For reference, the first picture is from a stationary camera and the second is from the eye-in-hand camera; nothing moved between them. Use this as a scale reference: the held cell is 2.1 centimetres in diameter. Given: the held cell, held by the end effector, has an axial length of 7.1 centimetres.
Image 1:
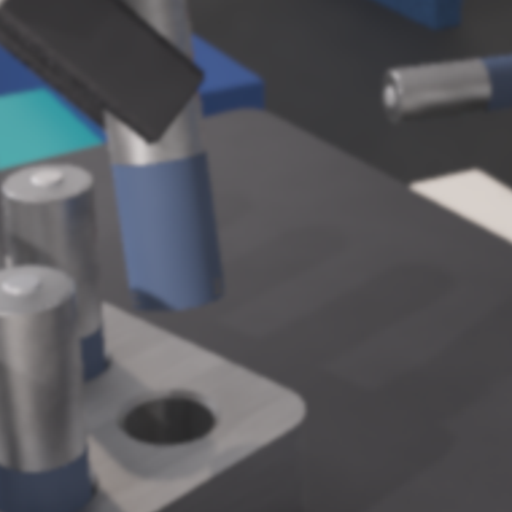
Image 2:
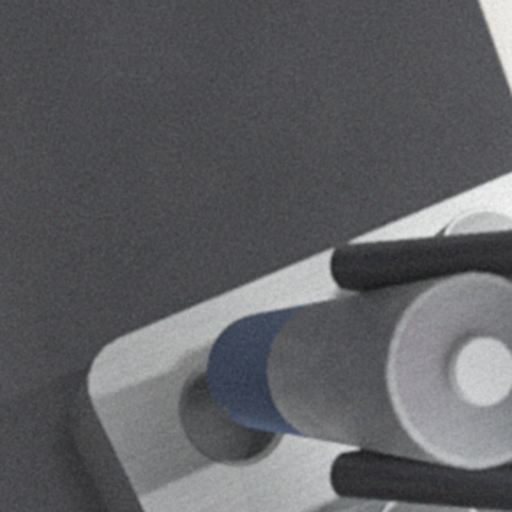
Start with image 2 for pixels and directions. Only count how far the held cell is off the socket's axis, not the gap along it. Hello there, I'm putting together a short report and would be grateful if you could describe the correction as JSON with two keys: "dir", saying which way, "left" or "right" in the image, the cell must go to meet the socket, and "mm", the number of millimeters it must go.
{"dir": "right", "mm": 3.8}
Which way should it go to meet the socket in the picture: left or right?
Right
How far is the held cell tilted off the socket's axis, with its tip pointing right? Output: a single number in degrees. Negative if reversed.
-0.8
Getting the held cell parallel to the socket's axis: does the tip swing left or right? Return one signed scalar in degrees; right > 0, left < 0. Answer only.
0.8
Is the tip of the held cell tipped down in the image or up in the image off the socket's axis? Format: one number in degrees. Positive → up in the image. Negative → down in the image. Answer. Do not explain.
16.1
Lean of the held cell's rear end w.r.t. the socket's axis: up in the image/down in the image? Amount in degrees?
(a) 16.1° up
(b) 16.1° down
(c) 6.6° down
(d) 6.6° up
b
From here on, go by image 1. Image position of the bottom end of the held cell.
(179,300)
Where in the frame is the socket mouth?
(169,416)
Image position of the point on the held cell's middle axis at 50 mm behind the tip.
(147,77)
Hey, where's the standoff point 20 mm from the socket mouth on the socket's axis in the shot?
(165,341)
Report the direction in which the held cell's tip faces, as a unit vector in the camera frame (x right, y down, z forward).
[0.13, 0.97, 0.20]
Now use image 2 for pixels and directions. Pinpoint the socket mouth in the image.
(233,410)
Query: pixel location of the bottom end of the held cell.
(261,370)
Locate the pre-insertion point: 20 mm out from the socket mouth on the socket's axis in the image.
(263,386)
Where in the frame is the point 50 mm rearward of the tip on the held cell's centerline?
(390,370)
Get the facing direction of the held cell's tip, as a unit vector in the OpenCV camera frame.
[-0.20, 0.00, 0.98]
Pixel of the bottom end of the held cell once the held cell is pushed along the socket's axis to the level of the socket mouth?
(216,409)
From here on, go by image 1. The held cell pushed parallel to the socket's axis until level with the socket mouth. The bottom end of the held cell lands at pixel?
(184,413)
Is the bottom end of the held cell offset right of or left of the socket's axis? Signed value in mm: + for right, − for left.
3.6
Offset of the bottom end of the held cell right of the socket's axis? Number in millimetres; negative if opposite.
3.6
